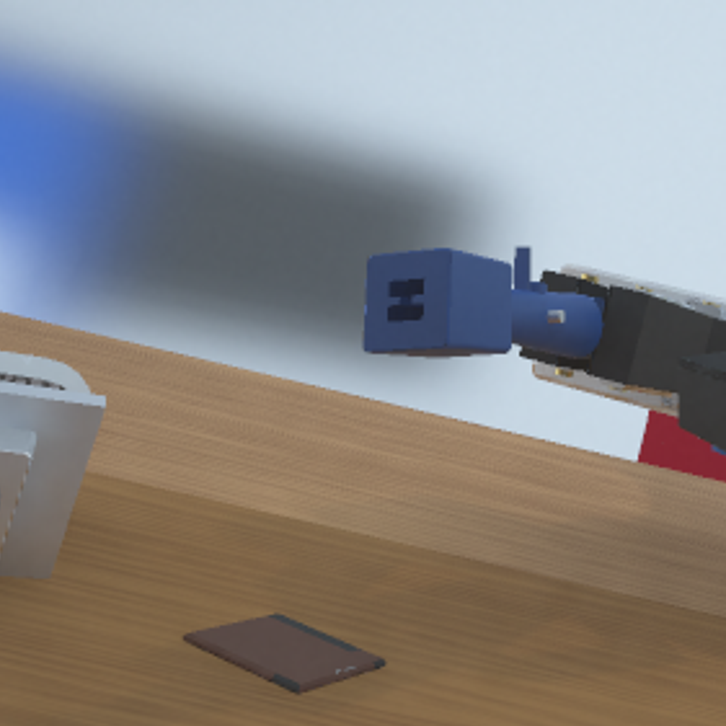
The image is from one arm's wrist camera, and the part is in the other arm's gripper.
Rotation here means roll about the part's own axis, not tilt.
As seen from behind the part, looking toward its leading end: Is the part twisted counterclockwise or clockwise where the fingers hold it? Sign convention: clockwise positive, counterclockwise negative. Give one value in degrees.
16.0
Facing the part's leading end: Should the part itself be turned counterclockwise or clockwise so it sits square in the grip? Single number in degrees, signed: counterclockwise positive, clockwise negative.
-16.0
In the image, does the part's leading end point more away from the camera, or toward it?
Toward
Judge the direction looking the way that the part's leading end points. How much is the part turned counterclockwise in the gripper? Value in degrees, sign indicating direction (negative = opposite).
-16.0
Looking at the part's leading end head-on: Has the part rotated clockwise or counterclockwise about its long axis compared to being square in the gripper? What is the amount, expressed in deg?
Counterclockwise, 16.0°
